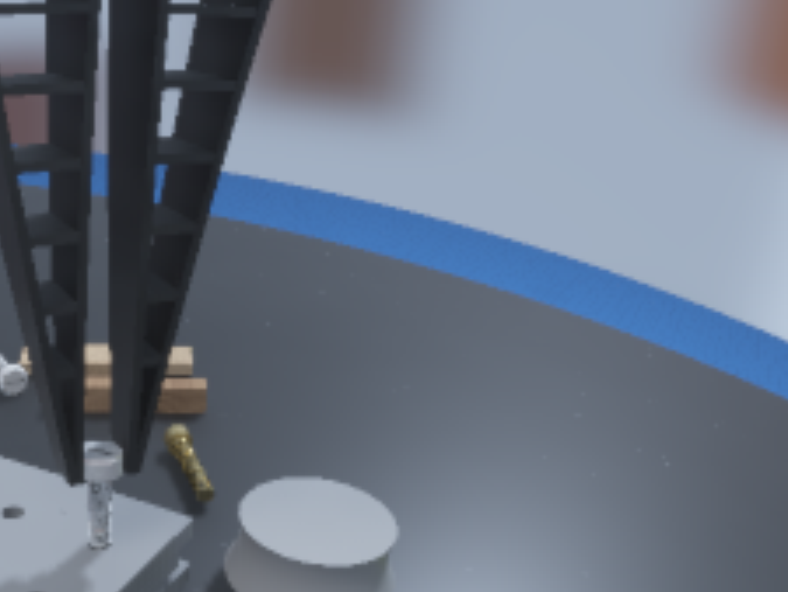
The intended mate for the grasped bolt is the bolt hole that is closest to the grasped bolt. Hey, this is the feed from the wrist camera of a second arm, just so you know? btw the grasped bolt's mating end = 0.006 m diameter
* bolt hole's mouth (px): (99, 542)
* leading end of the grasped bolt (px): (100, 542)
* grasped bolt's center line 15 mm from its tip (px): (99, 492)
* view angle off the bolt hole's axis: 55°
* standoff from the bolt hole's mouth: 0 mm
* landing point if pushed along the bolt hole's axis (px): (100, 542)
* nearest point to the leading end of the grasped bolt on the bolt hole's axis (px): (99, 542)
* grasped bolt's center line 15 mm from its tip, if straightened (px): (99, 492)
